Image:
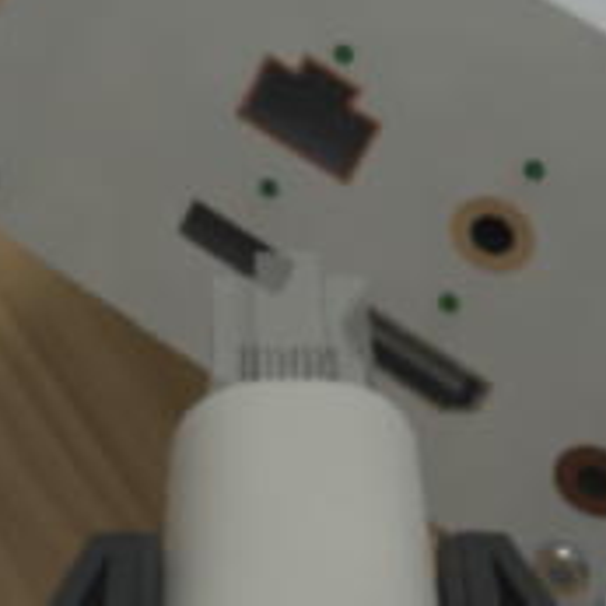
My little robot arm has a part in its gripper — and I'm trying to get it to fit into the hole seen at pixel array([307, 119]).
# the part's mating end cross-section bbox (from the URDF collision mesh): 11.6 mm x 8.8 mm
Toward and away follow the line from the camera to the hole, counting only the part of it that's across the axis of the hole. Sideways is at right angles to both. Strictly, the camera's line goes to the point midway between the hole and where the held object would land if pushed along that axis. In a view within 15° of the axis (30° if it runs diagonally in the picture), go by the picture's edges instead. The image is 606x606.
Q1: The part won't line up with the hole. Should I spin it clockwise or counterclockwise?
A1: Spin it 24° clockwise.

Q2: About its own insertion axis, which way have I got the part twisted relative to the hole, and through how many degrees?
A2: Counterclockwise, through 24 degrees.

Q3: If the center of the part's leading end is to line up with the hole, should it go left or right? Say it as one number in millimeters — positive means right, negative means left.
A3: -7.1

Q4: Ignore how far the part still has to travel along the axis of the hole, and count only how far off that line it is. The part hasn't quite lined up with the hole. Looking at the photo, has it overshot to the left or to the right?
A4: It has overshot to the right.

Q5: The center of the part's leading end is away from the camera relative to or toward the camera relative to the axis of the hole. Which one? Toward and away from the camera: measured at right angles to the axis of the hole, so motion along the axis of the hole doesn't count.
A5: Toward

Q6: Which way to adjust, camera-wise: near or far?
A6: Far.

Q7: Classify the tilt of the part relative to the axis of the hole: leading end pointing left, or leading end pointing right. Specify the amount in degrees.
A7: Left, 20°

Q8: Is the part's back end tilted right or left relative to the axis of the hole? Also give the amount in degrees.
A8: Right, 20°
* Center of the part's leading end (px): (287, 309)
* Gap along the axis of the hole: 31.7 mm
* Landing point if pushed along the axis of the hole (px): (391, 122)
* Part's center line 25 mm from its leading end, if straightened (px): (161, 536)
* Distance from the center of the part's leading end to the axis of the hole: 8.6 mm
